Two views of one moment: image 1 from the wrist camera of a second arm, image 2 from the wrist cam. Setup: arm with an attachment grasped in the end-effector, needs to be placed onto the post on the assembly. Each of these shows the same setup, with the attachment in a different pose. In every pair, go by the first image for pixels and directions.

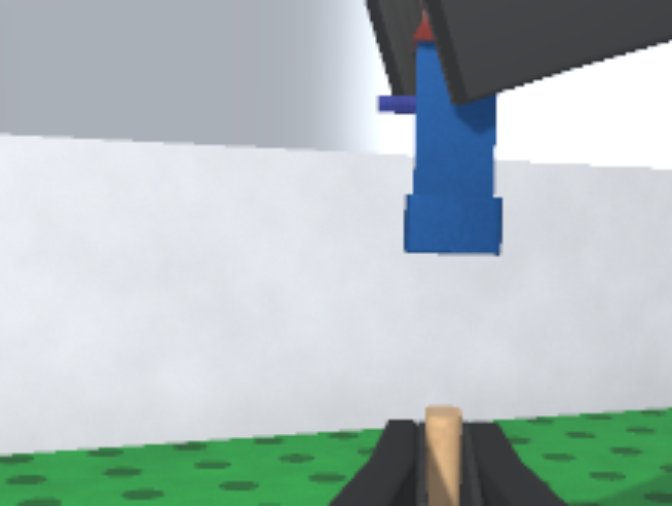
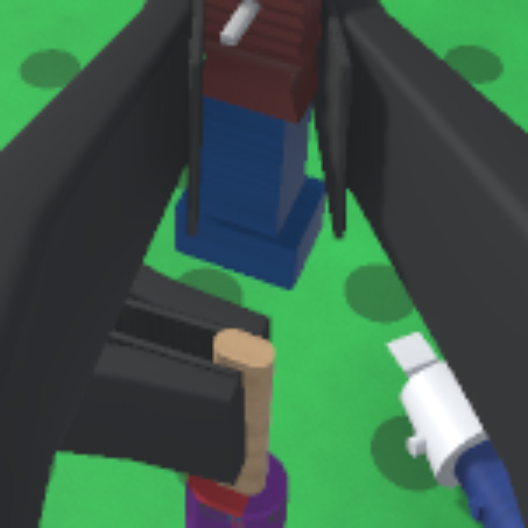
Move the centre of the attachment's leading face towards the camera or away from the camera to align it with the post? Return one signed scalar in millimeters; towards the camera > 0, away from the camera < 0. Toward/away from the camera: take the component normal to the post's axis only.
0.0
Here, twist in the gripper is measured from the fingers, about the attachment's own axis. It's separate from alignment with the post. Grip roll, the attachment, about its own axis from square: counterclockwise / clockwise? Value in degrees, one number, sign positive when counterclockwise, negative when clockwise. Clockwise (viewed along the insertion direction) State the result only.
-22.1
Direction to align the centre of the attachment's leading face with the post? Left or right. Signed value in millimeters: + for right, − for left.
-0.3

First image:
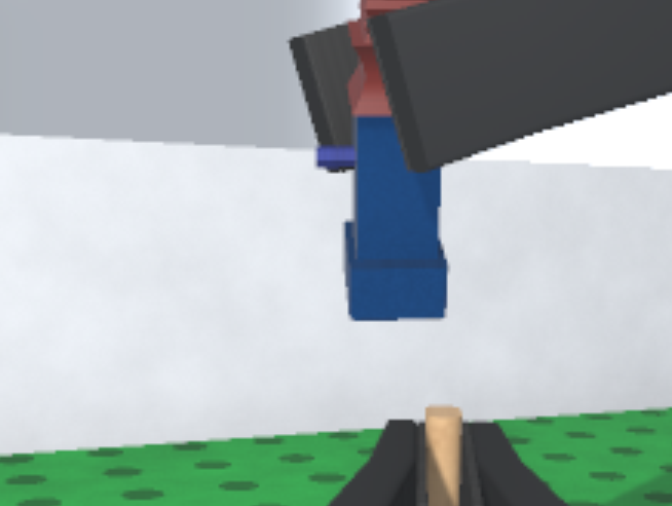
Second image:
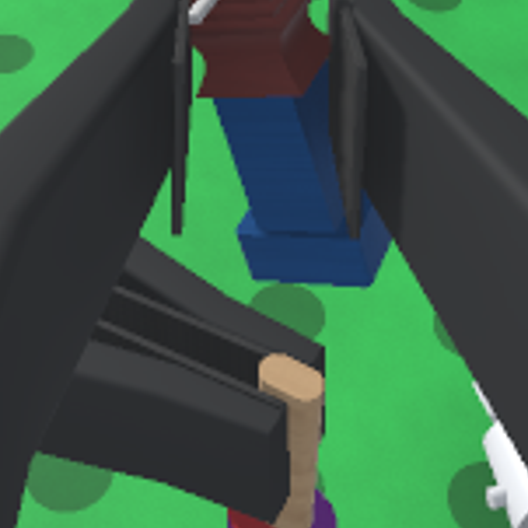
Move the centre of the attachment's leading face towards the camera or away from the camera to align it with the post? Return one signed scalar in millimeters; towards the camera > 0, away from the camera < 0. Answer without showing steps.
0.4
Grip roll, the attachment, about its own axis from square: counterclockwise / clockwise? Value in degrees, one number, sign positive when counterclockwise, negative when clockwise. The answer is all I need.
-24.9
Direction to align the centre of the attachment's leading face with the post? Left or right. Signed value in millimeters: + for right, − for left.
8.5

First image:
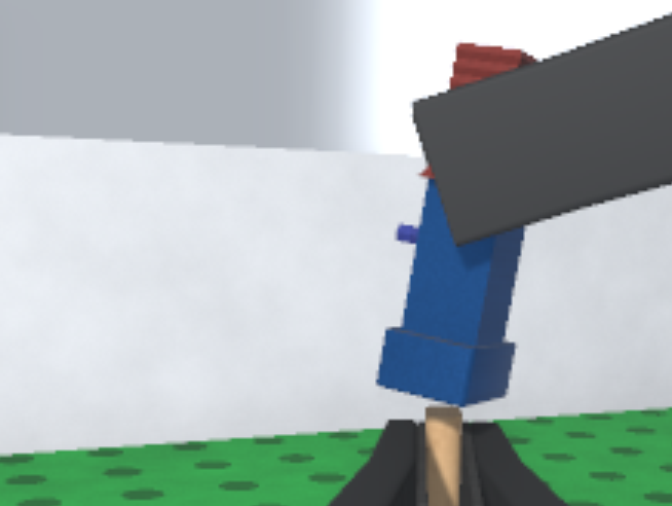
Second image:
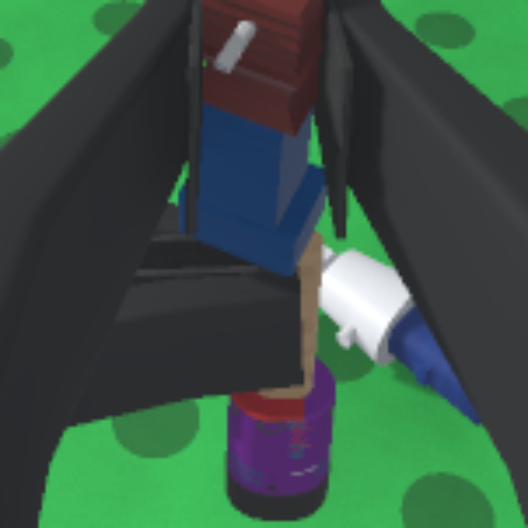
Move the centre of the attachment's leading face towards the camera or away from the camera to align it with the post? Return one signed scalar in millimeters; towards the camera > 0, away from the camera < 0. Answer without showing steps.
-6.3
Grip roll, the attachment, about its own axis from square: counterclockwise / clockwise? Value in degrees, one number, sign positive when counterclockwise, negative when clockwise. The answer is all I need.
-24.8
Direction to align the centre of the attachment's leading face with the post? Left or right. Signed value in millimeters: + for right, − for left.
0.2

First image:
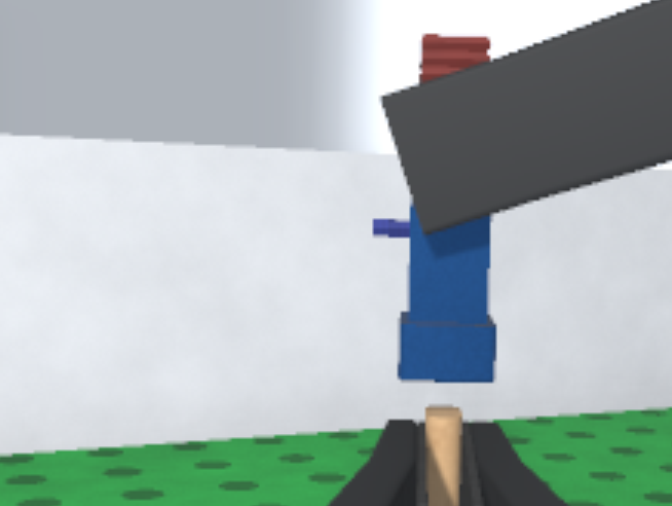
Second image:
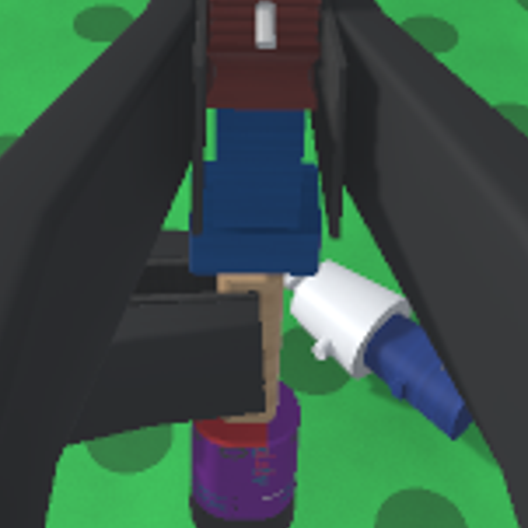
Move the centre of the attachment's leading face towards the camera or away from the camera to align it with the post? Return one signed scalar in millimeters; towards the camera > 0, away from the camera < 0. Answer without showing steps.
0.0
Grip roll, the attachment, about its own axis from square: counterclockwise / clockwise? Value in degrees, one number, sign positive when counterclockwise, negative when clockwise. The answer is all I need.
0.0
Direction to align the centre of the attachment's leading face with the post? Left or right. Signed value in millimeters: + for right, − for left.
0.0

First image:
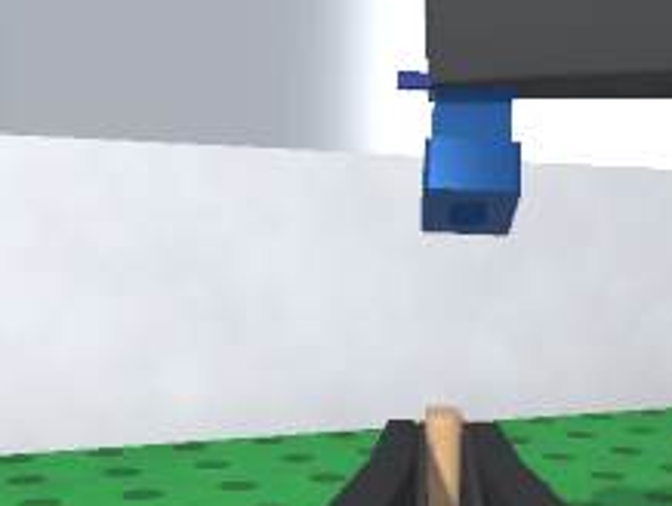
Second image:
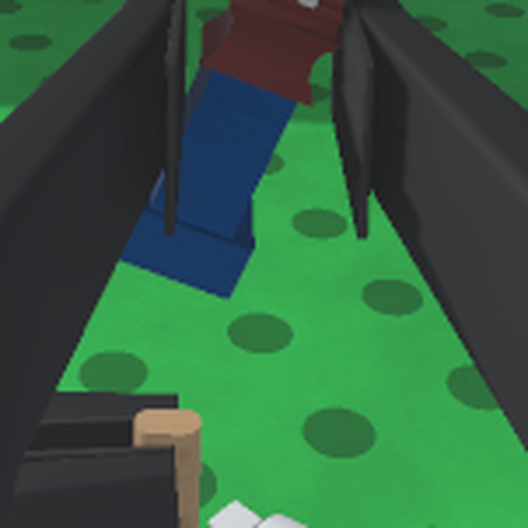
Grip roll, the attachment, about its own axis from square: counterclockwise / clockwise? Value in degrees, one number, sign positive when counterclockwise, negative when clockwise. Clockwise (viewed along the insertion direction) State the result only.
-0.1
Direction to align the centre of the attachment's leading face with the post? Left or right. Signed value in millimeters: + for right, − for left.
-3.0
